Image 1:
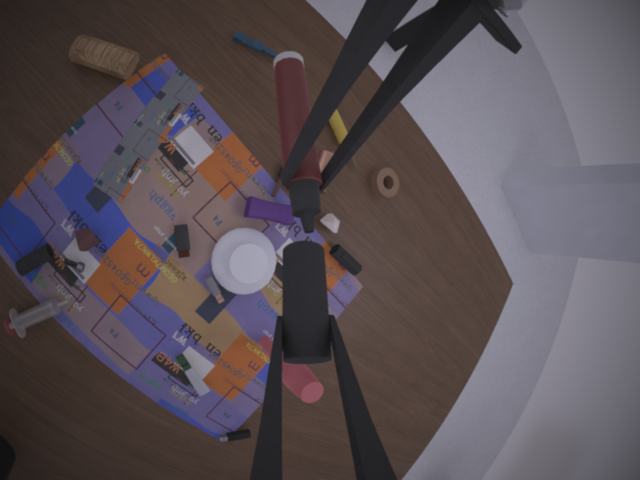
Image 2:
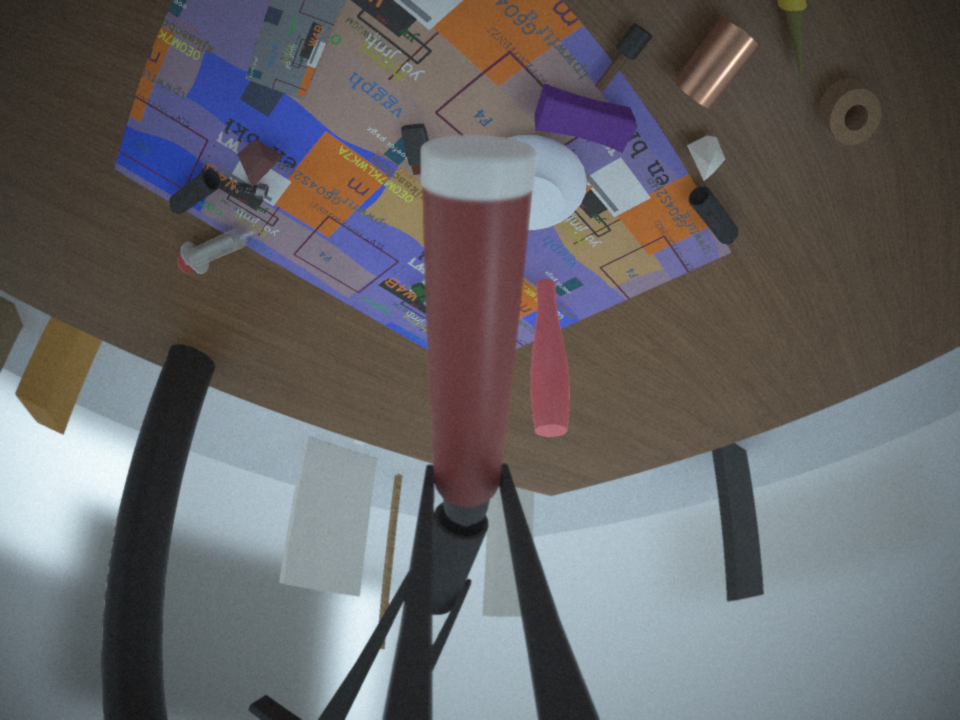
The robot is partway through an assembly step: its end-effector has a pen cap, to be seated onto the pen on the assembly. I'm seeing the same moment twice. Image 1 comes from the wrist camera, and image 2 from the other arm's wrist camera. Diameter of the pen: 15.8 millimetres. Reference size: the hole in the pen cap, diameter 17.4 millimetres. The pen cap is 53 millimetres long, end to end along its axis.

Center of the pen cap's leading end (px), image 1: (303, 251)
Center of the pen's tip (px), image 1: (309, 231)
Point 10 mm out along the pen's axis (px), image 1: (311, 252)
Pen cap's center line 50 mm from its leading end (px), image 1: (307, 354)
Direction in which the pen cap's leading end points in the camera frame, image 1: [-0.05, -0.85, 0.53]
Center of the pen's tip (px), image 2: (465, 520)
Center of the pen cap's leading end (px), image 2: (461, 518)
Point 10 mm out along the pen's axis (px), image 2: (465, 534)
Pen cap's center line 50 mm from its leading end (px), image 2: (435, 592)
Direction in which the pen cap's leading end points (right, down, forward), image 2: [0.25, -0.87, -0.42]
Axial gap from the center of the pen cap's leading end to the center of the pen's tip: 8 mm
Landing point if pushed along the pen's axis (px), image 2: (462, 506)
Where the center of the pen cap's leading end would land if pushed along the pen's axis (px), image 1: (301, 235)
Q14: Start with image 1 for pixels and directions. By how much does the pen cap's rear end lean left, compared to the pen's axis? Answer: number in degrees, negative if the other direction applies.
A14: 4
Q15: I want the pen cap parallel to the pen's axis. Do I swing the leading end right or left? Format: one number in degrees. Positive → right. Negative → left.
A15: -4
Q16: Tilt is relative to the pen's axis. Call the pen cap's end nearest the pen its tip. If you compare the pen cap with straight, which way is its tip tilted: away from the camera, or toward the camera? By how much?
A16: Away from the camera, 18 degrees
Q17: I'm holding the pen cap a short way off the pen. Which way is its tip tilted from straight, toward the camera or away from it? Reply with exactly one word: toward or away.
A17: away
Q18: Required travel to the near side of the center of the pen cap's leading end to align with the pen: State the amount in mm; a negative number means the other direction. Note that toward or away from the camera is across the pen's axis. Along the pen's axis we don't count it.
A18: 4
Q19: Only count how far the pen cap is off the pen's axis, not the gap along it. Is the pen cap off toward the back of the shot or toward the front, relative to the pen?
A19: Toward the back
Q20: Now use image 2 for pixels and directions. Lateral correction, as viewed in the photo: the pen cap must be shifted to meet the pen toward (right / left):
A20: Right
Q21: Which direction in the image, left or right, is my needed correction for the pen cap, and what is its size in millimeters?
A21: Right, 1 mm
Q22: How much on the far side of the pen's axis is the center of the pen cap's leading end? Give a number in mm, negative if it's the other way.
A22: 6
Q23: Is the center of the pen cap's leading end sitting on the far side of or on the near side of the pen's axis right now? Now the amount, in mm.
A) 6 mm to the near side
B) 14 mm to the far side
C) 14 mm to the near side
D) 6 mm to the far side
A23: D
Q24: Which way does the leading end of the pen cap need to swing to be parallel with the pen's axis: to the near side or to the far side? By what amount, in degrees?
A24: Near side, 14 deg
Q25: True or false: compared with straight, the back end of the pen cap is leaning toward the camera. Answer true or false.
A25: true
